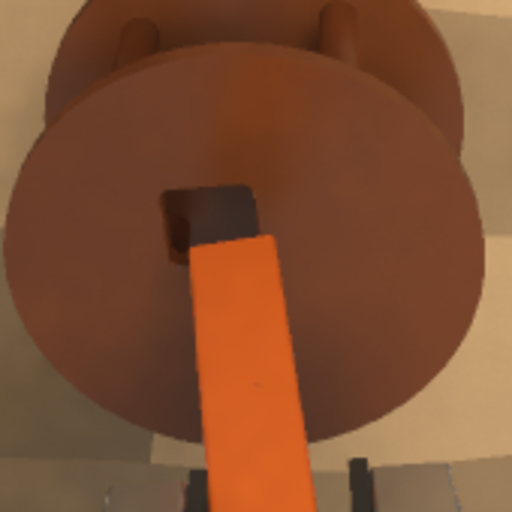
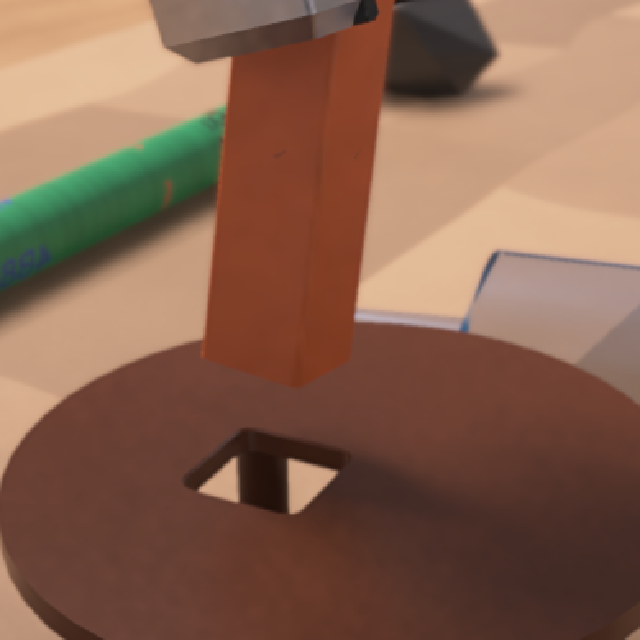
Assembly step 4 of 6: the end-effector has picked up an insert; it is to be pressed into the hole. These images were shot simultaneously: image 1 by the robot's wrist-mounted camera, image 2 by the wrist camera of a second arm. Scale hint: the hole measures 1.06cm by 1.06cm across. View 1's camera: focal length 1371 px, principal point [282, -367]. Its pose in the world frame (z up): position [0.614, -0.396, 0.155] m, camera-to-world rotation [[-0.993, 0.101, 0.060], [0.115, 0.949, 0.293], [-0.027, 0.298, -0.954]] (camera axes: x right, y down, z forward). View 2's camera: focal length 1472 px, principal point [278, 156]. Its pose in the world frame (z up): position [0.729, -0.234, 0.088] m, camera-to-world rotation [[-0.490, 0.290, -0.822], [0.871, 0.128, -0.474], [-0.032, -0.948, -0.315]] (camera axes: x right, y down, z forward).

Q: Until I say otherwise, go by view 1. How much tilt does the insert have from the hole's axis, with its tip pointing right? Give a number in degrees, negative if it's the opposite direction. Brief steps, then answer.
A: Tip at [234, 274]
20 mm back along its center line: [254, 441]
If it were straight, that would be at [222, 433]
The difference has a component of 33.5 px right
At about 10.67 px/mm, that's 33.5 / 10.67 = 3.1 mm
Its rear end leans asin(3.1 / 20) = 9° that way, so its tip points left
So: -9

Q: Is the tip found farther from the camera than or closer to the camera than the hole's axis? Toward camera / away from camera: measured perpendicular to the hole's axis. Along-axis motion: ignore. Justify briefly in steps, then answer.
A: View 1: tip at [234, 274], hole at [210, 227]
View 2: tip at [276, 357], hole at [267, 468]
Let g be the gap along the axis, d the offset away from view 1's camera, and s the offset to the right in view 1
s ≈ 3.1 mm
In view 1 it looks 4.4 mm out along the axis: 0.66 g + 0.75 d - 0.01 s = 4.4
In view 2 it looks 8.8 mm out along the axis: 0.86 g - 0.34 d + 0.37 s = 8.8
Solving: g = 8.3 mm, d = -1.4 mm
So: Closer

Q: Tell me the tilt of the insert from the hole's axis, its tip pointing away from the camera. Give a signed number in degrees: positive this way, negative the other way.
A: -3

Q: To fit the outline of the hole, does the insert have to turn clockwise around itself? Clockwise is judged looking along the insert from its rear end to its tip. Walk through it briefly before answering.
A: Across its tip, its midline runs from [192, 280] to [277, 267]
Matched to the hole, that would run from [192, 282] to [277, 266]
So it's rolled about 2° clockwise
So: No
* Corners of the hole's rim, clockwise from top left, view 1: [158, 192], [251, 184], [262, 261], [171, 268]
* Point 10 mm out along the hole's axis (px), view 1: [203, 293]
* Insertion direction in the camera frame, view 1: [0.03, -0.30, 0.95]
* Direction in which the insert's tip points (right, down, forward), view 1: [-0.13, -0.35, 0.93]
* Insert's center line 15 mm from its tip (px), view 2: [296, 180]
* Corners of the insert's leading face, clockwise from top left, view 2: [198, 357], [258, 329], [353, 358], [296, 389]
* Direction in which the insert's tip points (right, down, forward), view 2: [-0.10, 0.97, 0.23]
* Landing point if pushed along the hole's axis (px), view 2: [280, 447]
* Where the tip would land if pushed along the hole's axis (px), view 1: [239, 219]
